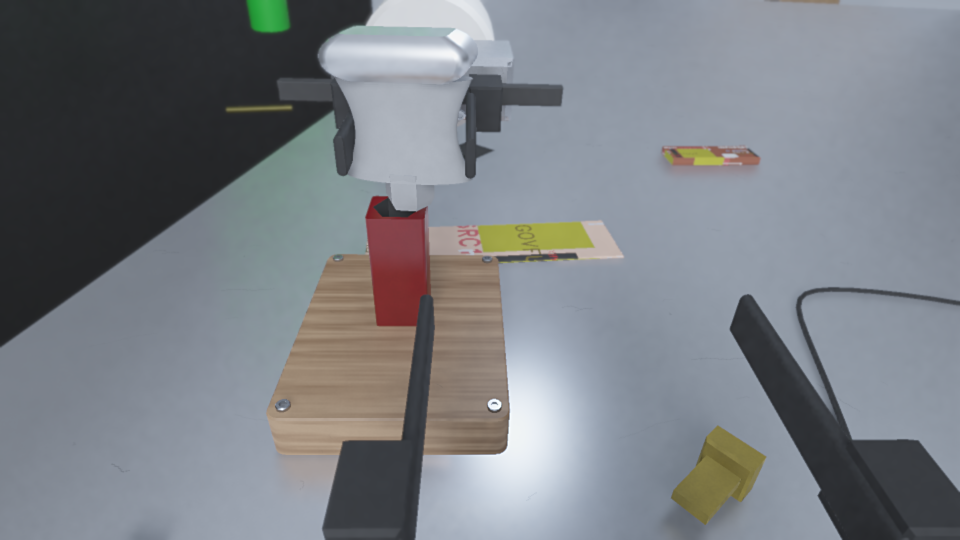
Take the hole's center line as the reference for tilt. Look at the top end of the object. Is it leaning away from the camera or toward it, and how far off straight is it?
Away from the camera, 2 degrees

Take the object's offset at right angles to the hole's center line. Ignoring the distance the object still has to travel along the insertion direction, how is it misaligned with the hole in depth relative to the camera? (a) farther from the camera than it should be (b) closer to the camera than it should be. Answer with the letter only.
b

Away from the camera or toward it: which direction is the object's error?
Toward the camera.

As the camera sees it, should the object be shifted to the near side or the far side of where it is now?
the far side

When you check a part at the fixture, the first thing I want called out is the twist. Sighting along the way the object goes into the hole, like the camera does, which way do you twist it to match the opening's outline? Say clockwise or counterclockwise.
counterclockwise

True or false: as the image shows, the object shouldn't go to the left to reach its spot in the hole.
False

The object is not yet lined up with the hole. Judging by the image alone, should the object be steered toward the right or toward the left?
Toward the left

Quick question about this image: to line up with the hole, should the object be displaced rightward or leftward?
It should be displaced leftward.
